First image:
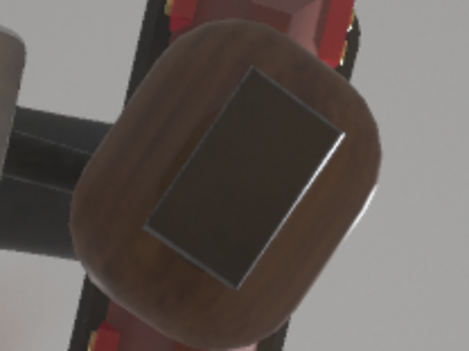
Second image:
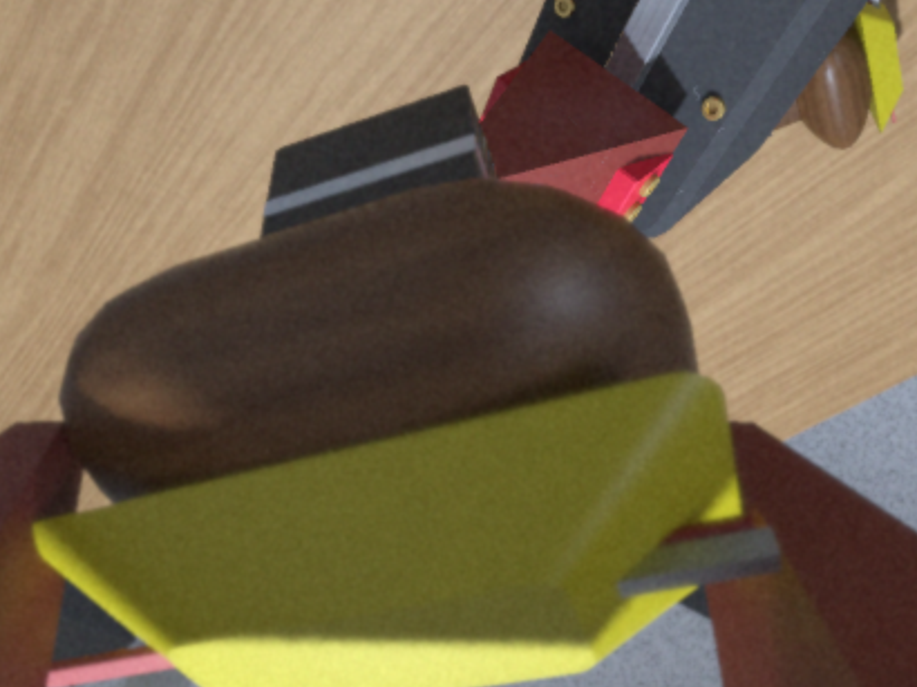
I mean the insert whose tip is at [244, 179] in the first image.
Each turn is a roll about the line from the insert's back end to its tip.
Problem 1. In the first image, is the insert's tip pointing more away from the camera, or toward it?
toward
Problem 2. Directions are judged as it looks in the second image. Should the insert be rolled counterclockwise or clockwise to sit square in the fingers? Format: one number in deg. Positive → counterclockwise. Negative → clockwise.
-21
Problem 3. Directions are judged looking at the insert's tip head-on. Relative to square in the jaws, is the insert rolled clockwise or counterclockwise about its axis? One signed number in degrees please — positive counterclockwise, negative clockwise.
-21
